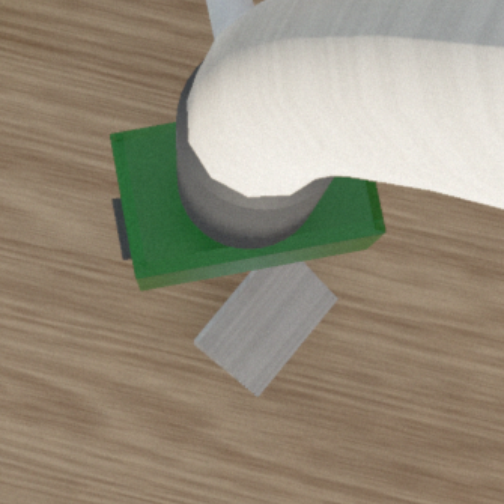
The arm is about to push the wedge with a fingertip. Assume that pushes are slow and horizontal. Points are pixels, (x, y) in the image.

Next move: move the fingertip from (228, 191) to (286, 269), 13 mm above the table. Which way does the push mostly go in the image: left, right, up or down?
down

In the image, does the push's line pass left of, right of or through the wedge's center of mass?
Right of it

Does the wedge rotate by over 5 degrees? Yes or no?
Yes
